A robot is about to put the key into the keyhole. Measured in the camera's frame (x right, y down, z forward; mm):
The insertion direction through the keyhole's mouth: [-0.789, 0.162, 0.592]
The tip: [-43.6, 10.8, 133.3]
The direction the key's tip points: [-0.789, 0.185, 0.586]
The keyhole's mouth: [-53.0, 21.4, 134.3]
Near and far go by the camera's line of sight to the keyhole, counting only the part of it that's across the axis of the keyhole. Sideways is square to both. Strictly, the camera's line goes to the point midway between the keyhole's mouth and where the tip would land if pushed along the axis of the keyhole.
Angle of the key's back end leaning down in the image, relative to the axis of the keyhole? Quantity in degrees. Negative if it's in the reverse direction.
-1
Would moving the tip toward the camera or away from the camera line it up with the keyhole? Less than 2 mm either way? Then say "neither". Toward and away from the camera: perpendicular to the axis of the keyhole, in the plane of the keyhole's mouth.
toward
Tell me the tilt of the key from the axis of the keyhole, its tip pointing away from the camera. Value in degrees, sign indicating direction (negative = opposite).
0
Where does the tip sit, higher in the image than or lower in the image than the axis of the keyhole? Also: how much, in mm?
9 mm higher
